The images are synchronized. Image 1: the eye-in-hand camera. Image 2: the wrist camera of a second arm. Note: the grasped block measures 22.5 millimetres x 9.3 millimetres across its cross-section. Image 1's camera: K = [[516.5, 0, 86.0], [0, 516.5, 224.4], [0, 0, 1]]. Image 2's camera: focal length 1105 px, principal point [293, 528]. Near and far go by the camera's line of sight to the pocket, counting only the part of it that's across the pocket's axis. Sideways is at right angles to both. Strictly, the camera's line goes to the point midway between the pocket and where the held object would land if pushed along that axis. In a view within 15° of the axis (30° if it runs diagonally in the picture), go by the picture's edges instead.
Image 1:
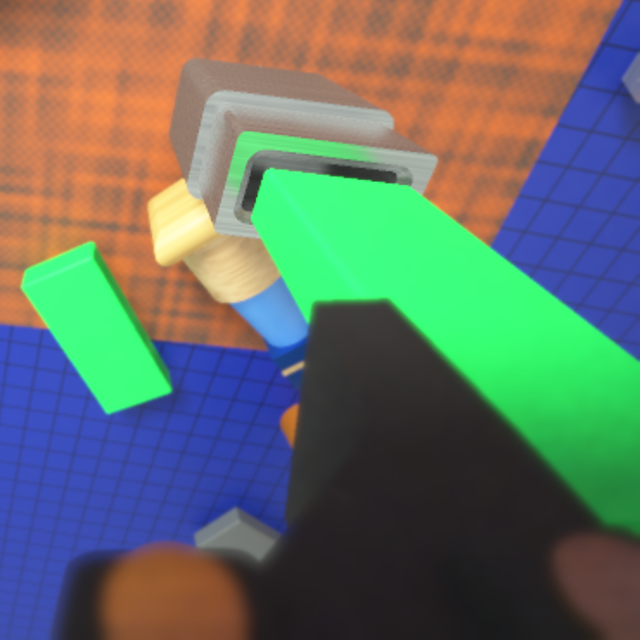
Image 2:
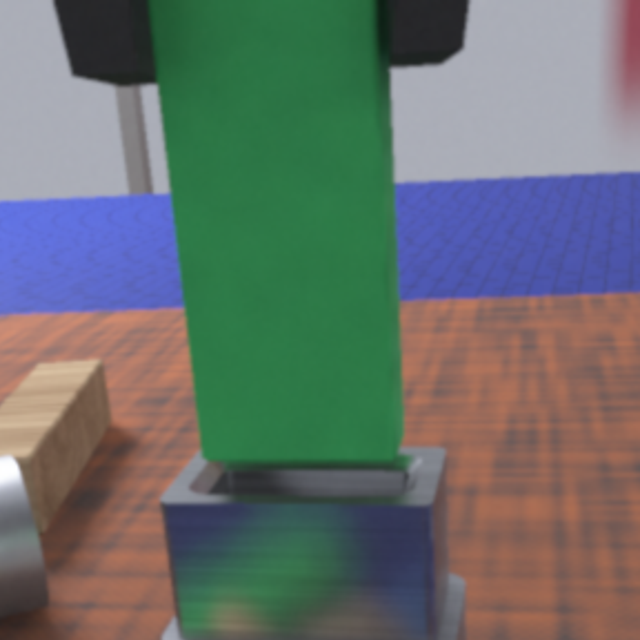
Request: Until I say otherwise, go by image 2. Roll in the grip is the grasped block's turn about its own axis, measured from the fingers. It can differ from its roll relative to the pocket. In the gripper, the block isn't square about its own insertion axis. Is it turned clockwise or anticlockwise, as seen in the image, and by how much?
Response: clockwise, 10.2°
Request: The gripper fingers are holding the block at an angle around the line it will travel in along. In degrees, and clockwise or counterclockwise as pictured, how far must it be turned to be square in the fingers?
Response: 10.2 degrees, counterclockwise
